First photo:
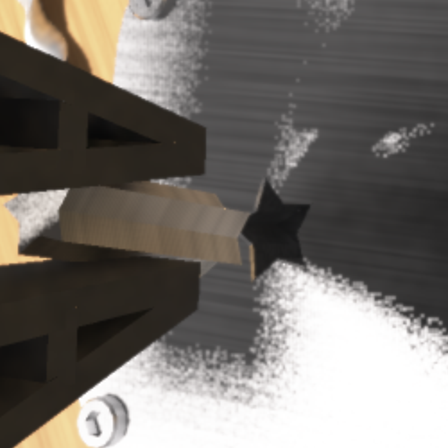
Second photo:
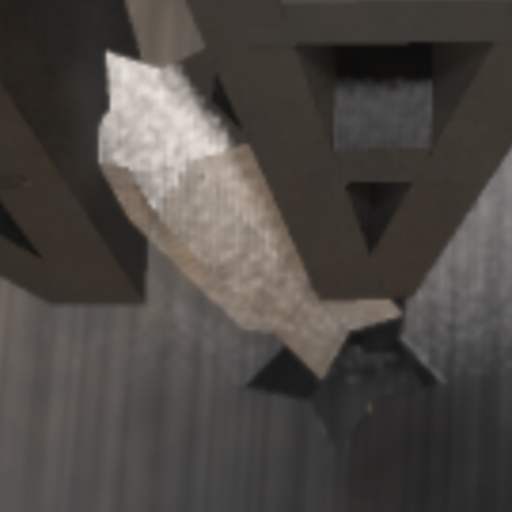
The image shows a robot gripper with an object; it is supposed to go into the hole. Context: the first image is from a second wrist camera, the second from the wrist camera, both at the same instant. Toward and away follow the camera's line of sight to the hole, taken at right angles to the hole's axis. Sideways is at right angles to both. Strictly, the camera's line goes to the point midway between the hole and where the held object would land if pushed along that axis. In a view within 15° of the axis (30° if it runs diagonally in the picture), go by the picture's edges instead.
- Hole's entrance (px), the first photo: [271, 230]
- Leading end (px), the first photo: [218, 236]
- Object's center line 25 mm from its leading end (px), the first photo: [38, 208]
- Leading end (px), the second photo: [322, 296]
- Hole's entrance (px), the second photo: [343, 352]
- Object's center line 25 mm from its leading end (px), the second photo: [160, 121]
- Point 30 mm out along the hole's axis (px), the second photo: [232, 129]
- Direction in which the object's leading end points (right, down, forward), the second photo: [0.17, 0.30, 0.94]
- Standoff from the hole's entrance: 9 mm
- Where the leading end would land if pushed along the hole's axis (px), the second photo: [351, 354]
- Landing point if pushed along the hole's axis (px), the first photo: [270, 234]
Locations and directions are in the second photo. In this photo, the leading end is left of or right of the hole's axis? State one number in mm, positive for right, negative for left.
0
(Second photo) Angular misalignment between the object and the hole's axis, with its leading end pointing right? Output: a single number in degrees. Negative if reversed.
7
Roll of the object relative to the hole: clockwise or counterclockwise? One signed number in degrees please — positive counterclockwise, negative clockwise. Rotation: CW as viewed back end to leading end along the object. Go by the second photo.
2
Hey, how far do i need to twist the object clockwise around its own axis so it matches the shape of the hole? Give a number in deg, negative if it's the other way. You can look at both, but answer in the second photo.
2
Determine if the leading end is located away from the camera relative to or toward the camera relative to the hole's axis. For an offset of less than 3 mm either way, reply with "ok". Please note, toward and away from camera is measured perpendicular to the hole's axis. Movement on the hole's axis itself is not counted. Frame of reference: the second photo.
ok
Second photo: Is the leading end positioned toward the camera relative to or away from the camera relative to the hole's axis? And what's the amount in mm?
0 mm
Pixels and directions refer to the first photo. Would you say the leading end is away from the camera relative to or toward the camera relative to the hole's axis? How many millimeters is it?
0 mm
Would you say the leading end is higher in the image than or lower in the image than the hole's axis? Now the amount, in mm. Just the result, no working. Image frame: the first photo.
0 mm
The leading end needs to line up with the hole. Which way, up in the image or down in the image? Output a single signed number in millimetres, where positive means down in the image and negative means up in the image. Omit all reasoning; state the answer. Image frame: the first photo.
0
